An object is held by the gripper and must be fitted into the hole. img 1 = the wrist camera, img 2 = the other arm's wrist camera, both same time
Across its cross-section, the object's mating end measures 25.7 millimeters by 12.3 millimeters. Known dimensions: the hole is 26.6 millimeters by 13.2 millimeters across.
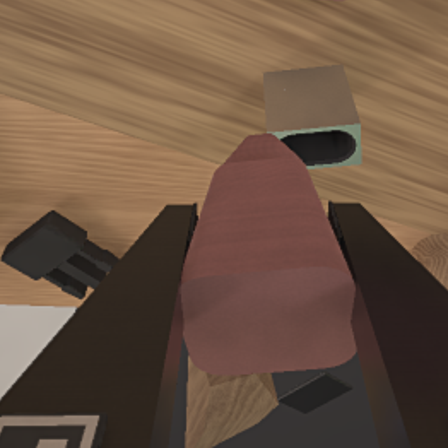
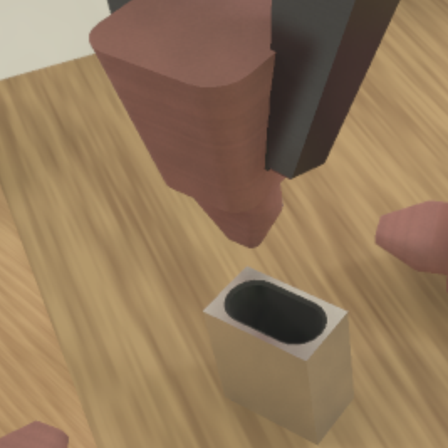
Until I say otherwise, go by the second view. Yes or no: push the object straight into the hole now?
No. Move the object 4 mm right and 21 mm closer to the camera. Then guide it straight in.
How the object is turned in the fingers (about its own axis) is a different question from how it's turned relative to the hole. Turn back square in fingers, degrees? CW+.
+7°
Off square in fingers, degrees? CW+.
-7°
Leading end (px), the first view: [260, 139]
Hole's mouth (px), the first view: [315, 149]
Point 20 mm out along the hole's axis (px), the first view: [322, 192]
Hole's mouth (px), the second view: [275, 311]
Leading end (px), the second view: [244, 238]
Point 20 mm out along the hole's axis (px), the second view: [265, 255]
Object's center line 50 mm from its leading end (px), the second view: [213, 73]
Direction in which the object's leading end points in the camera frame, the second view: [0.02, 0.66, 0.75]
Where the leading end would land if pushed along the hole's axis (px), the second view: [247, 256]
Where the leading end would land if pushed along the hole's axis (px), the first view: [259, 126]
